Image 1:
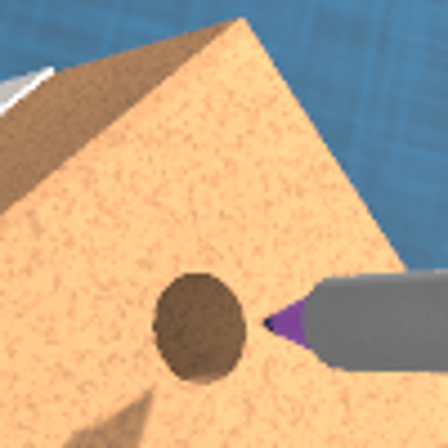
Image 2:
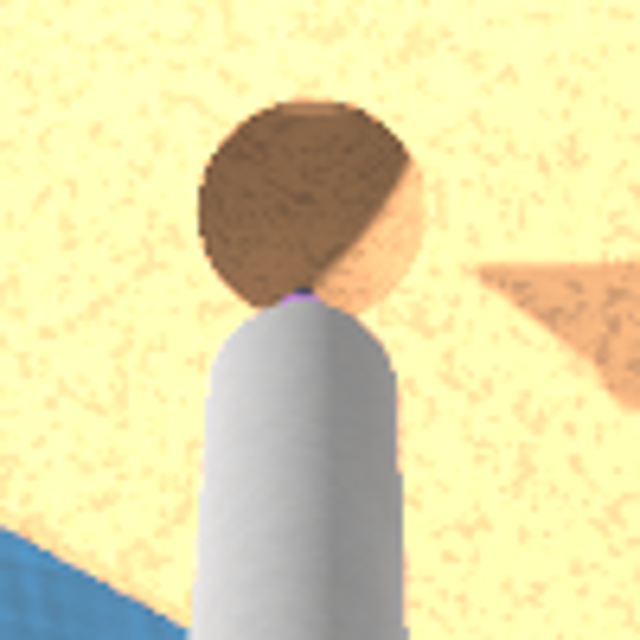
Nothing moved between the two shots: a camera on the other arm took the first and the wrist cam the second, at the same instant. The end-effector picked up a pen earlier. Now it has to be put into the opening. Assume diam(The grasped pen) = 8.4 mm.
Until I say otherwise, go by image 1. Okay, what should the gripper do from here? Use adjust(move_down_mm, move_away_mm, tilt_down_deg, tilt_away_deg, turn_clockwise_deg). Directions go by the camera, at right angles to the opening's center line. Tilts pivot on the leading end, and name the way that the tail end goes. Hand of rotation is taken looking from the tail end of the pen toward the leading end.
adjust(0.3, -0.1, 0, 0, 0)
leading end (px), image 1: (264, 323)
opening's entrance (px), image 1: (200, 328)
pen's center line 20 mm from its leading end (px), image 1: (413, 321)
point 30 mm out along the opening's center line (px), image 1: (410, 326)
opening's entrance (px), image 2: (312, 211)
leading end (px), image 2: (303, 296)
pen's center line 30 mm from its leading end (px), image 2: (299, 603)
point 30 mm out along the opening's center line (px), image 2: (310, 486)
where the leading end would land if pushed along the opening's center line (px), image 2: (304, 211)
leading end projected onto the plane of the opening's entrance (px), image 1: (201, 324)
